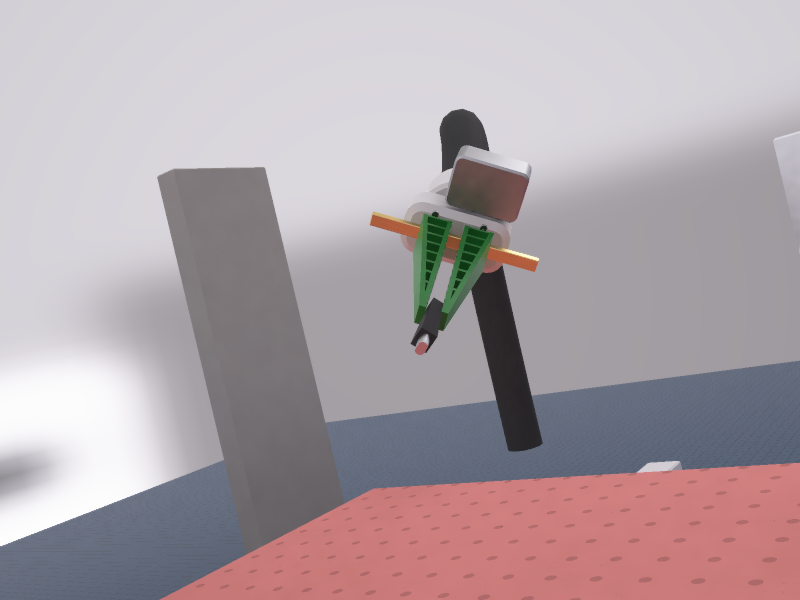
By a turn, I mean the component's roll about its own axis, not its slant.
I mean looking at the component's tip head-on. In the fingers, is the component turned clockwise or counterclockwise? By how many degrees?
16 deg clockwise
